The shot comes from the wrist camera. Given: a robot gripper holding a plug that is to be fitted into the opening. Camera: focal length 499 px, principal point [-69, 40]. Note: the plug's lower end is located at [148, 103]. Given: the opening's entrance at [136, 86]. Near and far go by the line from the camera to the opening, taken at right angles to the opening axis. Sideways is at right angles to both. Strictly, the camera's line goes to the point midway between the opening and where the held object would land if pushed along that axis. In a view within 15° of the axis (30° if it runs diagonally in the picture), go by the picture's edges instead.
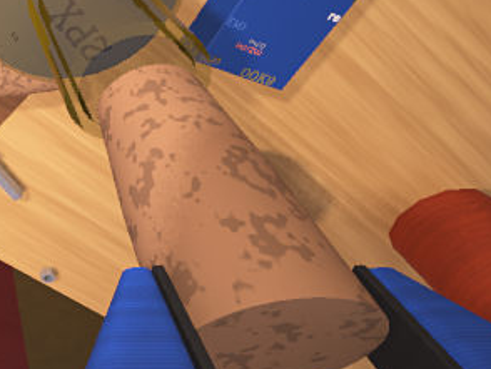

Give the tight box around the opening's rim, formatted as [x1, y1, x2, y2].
[78, 35, 196, 131]
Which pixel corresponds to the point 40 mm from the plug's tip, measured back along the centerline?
[255, 311]
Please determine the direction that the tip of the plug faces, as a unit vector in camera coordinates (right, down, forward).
[0.00, -0.58, 0.81]
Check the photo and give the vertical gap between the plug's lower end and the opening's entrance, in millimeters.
6 mm
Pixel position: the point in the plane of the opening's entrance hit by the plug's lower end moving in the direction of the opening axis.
[136, 85]
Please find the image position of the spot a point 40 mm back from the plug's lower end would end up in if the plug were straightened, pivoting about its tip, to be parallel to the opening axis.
[268, 289]
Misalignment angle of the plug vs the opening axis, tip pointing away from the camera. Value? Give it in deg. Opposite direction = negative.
-6
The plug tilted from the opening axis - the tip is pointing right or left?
right
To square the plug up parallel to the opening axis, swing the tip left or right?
left
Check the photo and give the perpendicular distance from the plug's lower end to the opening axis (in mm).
0 mm
